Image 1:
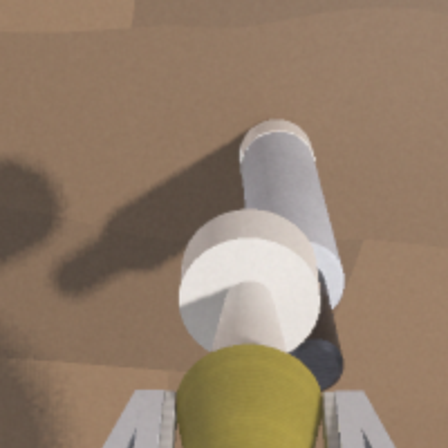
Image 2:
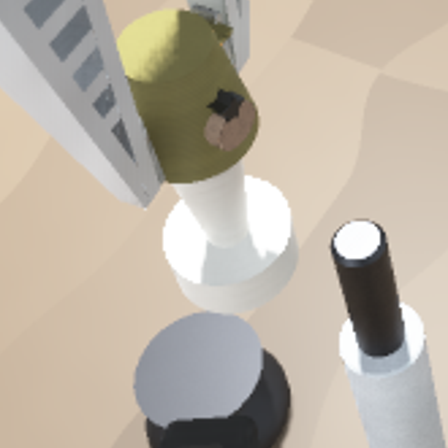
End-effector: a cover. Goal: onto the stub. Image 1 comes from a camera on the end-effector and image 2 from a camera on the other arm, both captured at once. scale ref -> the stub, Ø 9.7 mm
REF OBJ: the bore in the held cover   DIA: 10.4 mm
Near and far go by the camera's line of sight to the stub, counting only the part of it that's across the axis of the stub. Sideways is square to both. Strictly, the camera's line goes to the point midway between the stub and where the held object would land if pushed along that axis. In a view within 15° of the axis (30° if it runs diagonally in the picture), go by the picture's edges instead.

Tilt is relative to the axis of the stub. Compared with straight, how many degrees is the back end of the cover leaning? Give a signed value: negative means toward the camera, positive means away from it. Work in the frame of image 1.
+4°
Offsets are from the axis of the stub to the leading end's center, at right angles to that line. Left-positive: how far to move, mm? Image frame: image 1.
-8 mm
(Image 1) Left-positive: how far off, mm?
8 mm
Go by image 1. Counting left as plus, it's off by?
8 mm
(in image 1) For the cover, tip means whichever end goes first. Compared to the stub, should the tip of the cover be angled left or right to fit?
Left.
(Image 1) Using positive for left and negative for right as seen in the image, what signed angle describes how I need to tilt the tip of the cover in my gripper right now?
3°
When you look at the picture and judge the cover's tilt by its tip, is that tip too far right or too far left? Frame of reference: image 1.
The tip is too far right.
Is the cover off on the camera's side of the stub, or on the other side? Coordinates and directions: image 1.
the camera's side
